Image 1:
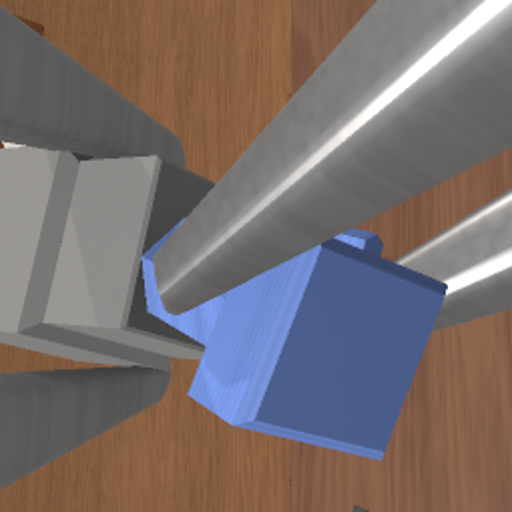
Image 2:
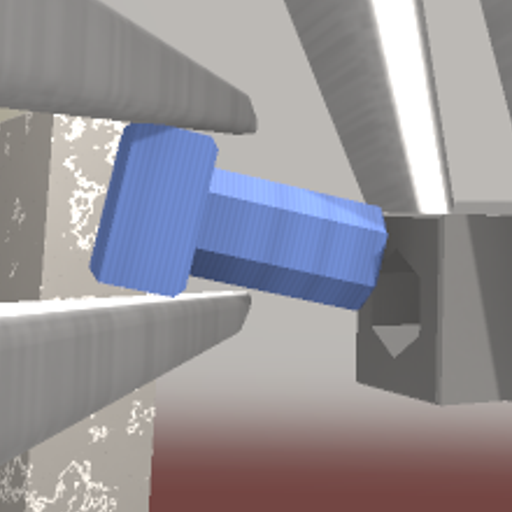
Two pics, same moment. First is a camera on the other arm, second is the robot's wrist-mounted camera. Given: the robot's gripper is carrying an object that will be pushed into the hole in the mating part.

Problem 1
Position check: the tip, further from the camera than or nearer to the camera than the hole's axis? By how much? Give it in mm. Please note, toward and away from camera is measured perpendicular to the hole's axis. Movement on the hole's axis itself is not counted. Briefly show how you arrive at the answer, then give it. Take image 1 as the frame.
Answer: Image 1: tip at (187, 271), hole at (208, 265)
Image 2: tip at (372, 259), hole at (395, 303)
Let g be the gap along the axis, d the offset away from image 1's camera, and s the offset downward in image 1
s ≈ 0.7 mm
In image 1 it looks -2.0 mm out along the axis: 0.72 g + 0.7 d = -2.0
In image 2 it looks -4.7 mm across the axis (down is positive): 0.99 d + 0.15 s = -4.7
Solving: g = 1.9 mm, d = -4.9 mm
Final answer: 4.9 mm nearer

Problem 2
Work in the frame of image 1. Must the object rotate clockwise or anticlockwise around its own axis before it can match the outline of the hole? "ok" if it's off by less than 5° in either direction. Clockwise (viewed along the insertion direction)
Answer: ok

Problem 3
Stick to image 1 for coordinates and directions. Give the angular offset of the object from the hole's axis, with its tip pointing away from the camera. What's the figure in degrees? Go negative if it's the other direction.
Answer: 16
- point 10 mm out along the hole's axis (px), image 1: (280, 267)
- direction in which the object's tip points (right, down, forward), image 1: [-0.59, -0.22, 0.78]
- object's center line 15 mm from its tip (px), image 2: (234, 228)
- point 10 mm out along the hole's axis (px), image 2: (310, 305)
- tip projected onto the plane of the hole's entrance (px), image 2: (387, 259)
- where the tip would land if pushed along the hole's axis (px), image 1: (174, 271)

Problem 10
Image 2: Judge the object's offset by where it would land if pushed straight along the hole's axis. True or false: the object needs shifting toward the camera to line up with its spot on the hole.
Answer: True

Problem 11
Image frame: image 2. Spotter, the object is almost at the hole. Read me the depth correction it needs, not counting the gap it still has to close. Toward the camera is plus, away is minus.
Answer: +1.5 mm
